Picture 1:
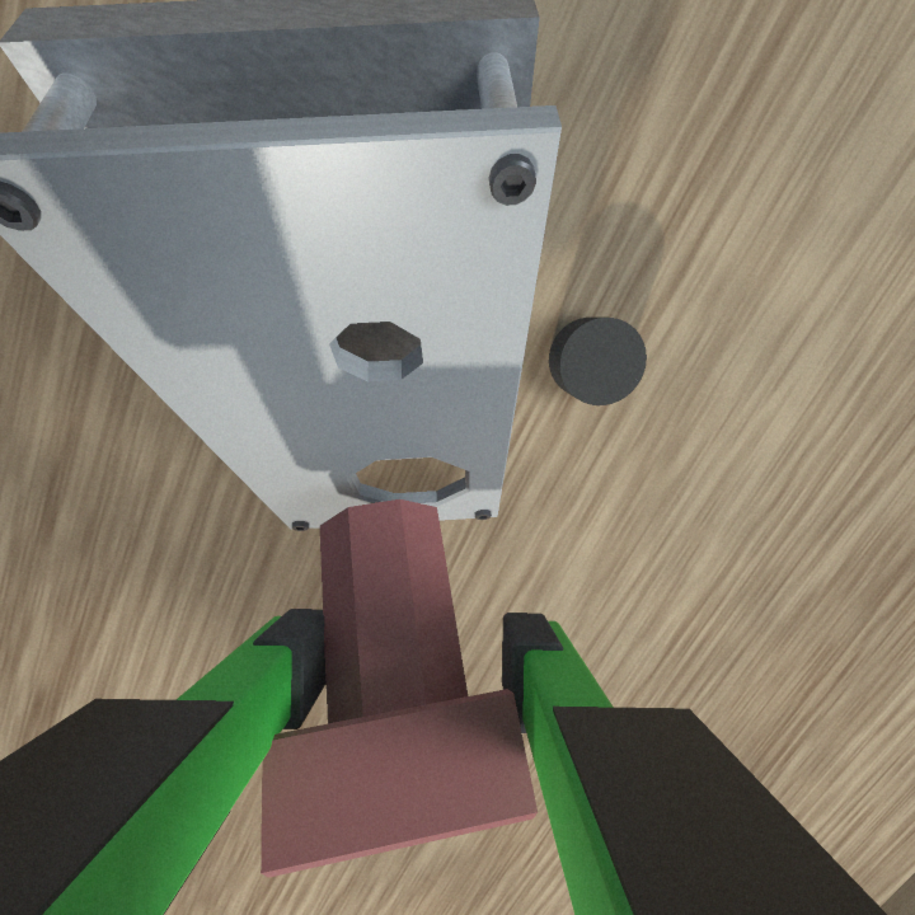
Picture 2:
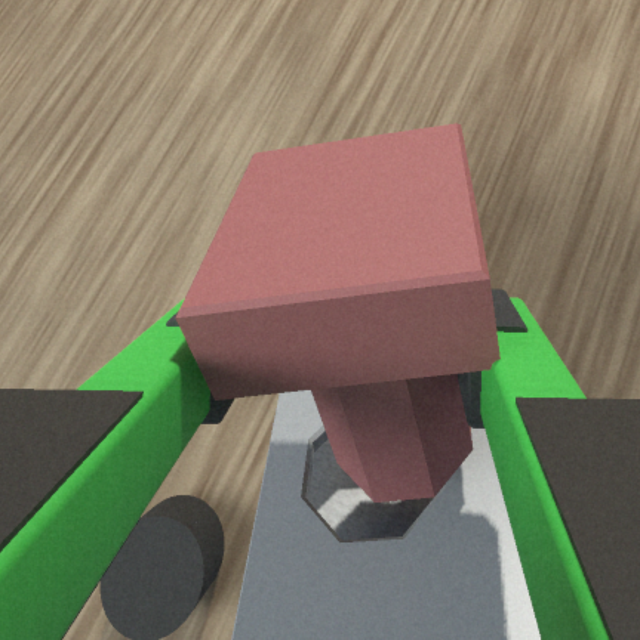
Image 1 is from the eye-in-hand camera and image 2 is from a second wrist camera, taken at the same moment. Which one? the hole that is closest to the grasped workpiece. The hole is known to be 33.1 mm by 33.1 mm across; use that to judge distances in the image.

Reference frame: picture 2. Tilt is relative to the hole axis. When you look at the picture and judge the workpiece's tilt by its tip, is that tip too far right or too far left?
The tip is too far right.

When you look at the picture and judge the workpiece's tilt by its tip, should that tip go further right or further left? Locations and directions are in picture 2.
The tip should go further left.

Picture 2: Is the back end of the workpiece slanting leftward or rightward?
It slants leftward.

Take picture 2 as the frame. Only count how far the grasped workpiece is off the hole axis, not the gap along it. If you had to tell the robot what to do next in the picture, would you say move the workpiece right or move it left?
I'd say move it left.
